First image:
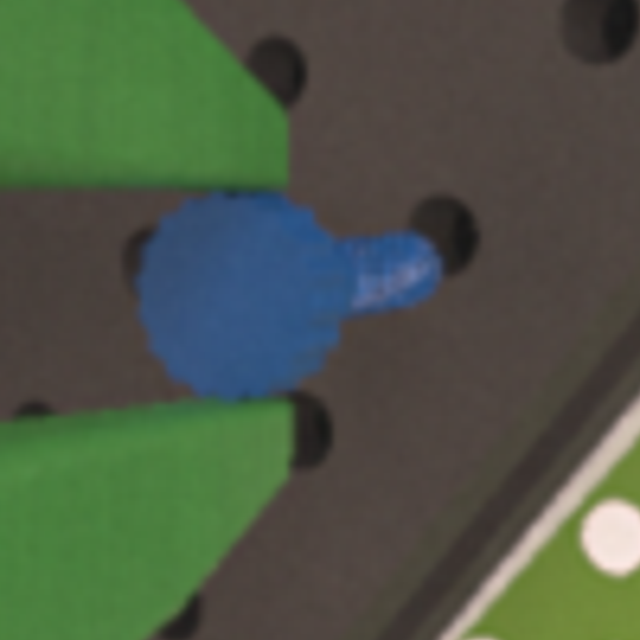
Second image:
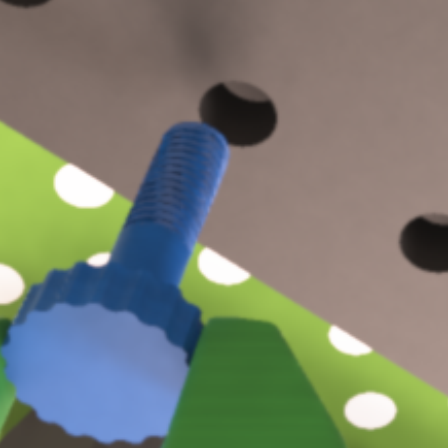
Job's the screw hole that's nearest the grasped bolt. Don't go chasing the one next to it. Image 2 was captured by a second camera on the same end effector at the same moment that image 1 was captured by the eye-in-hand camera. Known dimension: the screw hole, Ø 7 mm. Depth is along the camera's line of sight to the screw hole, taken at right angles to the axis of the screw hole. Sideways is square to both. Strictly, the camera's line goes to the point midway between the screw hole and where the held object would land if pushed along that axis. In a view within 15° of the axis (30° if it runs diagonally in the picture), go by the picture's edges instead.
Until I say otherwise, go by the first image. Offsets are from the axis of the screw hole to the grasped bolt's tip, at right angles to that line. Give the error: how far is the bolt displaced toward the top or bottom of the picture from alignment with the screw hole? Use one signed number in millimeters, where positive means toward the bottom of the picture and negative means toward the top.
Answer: +2.5 mm

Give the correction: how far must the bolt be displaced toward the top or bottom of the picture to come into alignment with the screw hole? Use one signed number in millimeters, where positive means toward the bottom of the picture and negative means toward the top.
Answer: -2.5 mm

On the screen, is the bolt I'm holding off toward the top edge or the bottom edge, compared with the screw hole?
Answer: bottom

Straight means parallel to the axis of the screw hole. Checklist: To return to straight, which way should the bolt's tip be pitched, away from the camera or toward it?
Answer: The tip should be pitched 4° toward the camera.

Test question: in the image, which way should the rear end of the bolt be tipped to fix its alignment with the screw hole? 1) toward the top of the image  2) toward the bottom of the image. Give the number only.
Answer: 1
